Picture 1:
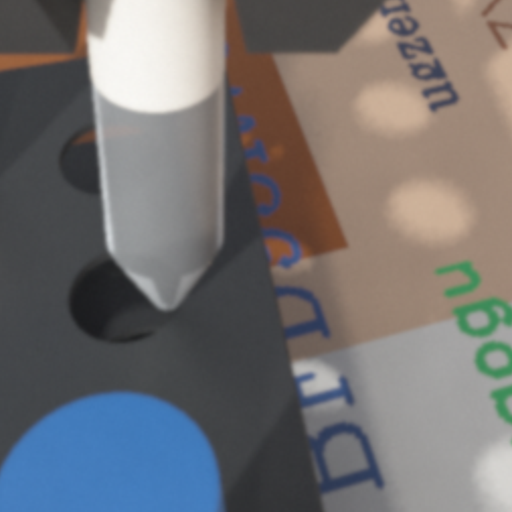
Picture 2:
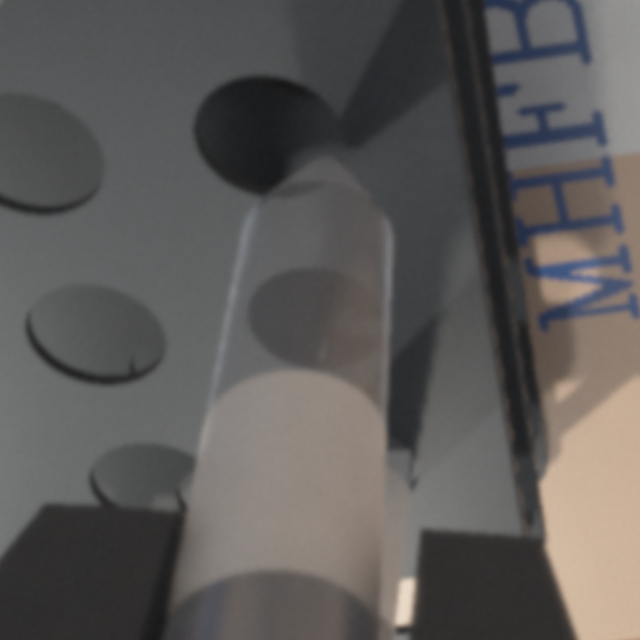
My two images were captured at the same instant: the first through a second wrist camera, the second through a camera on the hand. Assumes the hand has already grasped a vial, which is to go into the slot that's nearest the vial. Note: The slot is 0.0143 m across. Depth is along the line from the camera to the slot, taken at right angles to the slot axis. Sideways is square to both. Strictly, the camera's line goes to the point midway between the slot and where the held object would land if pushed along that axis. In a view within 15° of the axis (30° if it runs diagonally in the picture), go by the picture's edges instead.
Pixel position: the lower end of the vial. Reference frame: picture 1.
(168, 298)
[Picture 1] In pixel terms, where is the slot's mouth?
(126, 293)
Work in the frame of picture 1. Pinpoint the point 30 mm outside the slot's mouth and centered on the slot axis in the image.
(87, 128)
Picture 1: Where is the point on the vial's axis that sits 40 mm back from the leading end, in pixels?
(157, 44)
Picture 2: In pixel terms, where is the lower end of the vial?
(326, 171)
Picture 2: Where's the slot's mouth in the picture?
(269, 138)
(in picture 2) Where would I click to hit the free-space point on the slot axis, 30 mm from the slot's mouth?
(204, 352)
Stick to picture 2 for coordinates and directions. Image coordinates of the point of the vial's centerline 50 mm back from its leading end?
(280, 572)
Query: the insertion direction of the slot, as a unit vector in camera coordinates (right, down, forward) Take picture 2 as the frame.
[-0.05, -0.58, 0.82]
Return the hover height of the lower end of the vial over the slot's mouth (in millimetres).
2 mm
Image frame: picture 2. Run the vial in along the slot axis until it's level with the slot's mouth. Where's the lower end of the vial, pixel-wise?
(328, 161)
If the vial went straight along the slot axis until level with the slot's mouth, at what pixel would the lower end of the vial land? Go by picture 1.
(169, 306)
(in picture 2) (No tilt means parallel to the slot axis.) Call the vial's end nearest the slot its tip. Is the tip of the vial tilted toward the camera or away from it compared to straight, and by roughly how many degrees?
Away from the camera, 4°
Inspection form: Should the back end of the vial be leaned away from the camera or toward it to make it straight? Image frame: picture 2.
The back end should be leaned 4° away from the camera.
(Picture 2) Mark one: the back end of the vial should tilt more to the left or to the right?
left
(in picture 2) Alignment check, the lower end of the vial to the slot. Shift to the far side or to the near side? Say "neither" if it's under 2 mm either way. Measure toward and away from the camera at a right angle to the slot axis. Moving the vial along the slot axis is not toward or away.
neither
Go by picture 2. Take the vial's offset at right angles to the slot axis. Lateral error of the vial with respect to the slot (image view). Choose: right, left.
Right
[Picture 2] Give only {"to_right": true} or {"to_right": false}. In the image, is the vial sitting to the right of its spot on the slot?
{"to_right": true}
